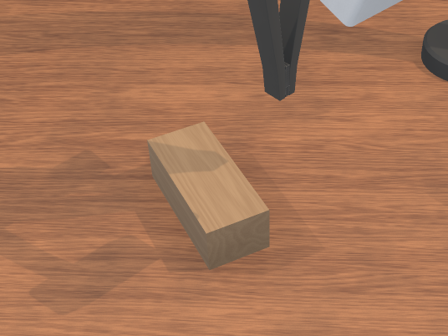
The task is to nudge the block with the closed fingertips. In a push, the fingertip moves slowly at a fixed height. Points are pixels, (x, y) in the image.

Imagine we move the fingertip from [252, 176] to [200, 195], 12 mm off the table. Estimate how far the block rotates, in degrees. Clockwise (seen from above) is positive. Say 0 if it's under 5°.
-21
